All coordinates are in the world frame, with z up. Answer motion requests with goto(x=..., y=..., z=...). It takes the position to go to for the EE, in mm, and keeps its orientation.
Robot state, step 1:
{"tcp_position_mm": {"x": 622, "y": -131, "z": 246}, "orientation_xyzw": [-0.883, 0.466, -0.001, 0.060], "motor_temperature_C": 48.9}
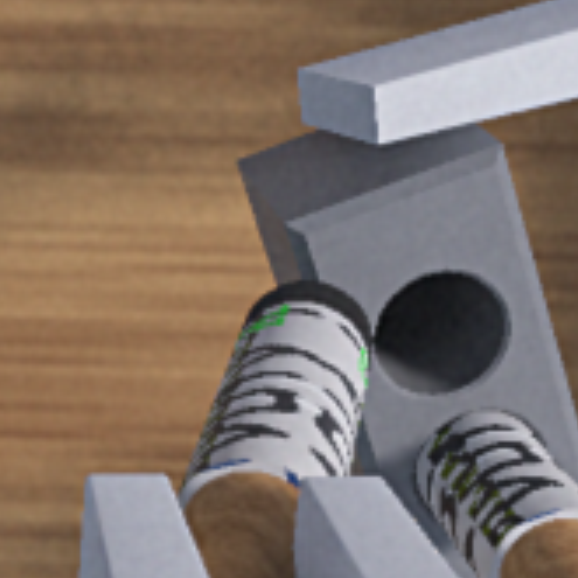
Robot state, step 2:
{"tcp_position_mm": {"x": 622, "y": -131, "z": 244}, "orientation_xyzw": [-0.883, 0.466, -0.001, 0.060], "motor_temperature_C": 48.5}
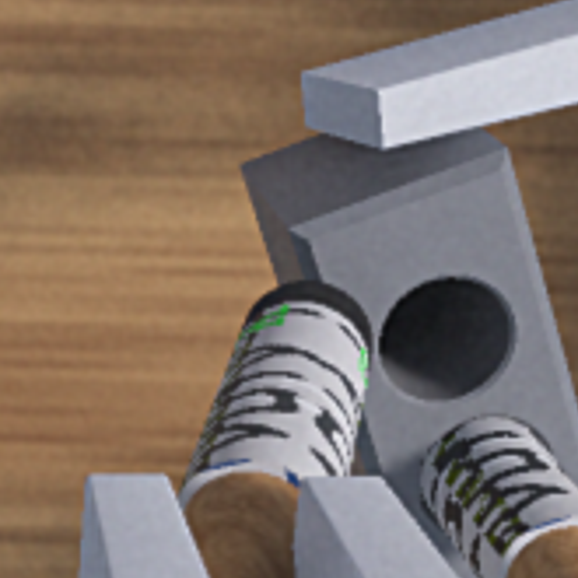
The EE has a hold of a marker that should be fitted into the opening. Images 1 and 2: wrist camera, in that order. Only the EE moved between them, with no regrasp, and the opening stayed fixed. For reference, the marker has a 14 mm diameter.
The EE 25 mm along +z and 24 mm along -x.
goto(x=598, y=-131, z=269)
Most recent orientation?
[-0.883, 0.466, -0.001, 0.060]
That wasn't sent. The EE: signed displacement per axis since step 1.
{"x": 0, "y": 0, "z": -2}
